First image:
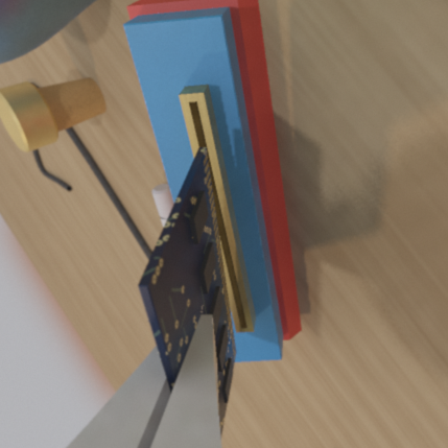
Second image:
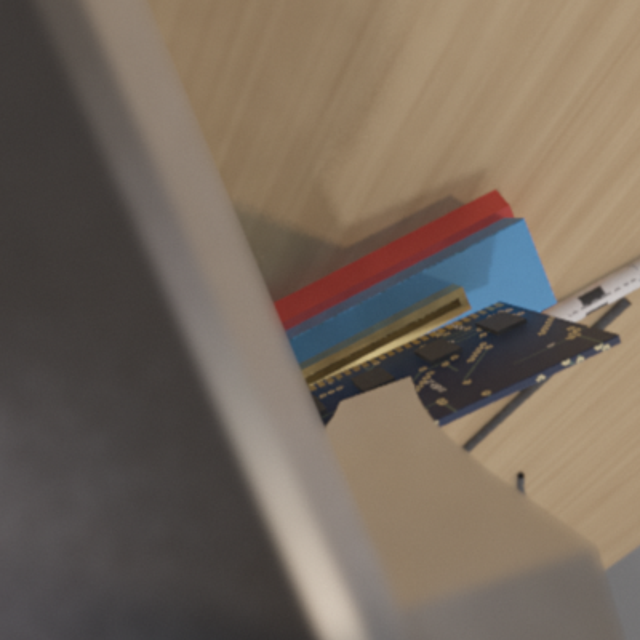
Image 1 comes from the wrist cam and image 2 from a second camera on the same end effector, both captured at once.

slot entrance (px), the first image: (222, 232)
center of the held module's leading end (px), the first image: (221, 266)
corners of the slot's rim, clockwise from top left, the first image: (189, 106), (198, 106), (246, 325), (240, 325)
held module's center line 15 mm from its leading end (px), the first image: (210, 309)
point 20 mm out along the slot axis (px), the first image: (208, 283)
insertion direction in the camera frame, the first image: [0.01, -0.54, 0.84]
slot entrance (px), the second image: (315, 377)
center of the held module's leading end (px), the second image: (353, 370)
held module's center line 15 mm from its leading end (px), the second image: (373, 387)
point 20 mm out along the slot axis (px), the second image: (331, 401)
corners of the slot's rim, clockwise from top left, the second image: (168, 448), (454, 299), (457, 307), (173, 456)
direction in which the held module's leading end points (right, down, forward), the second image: [-0.24, -0.22, 0.95]
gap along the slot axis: 4.5 mm
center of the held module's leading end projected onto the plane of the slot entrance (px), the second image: (348, 365)
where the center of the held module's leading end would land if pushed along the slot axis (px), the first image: (223, 256)
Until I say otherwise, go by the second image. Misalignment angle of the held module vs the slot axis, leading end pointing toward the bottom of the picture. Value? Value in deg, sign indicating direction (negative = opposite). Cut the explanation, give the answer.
0
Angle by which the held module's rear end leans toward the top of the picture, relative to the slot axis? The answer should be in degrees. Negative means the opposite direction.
0
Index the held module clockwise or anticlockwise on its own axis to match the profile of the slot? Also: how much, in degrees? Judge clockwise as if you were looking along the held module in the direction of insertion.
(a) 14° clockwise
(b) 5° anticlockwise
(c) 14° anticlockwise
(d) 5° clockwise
b
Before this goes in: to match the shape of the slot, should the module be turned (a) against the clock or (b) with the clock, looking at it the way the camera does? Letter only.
a
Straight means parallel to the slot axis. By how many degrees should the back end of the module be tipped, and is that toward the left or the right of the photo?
4°, toward the left.
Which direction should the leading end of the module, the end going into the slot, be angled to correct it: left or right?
right
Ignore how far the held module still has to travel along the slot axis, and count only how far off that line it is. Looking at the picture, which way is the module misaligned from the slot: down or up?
Up
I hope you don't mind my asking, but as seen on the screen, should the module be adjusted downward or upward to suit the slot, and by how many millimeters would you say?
Downward, 2.4 mm
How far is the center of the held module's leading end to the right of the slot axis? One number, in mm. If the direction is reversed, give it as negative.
7.4
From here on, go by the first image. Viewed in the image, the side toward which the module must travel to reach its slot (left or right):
Left
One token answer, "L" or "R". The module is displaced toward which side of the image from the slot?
R
